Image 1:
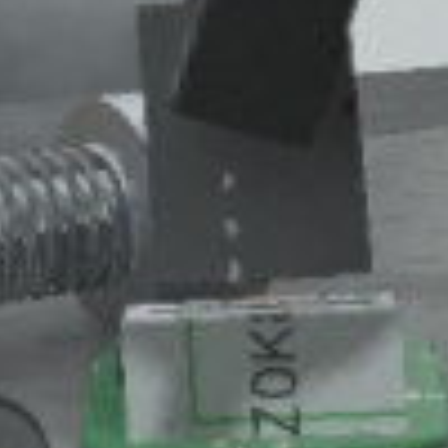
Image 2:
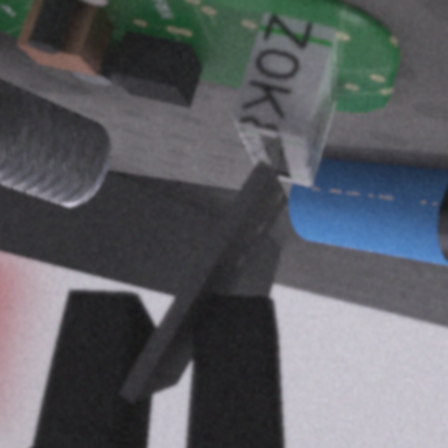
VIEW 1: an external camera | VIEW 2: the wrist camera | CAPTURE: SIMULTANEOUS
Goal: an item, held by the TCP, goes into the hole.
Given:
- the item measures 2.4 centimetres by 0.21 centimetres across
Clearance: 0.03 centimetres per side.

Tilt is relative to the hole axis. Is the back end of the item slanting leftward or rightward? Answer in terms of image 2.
It slants leftward.
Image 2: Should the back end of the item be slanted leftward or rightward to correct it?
It should be slanted rightward.
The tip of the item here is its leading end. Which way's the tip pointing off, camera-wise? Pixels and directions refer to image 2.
Toward the camera.
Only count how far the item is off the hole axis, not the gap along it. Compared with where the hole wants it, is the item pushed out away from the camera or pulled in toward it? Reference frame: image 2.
Pulled in
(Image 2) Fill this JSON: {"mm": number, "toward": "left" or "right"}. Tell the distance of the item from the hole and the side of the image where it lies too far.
{"mm": 0.7, "toward": "right"}
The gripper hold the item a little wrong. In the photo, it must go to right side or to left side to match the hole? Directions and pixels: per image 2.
Left side
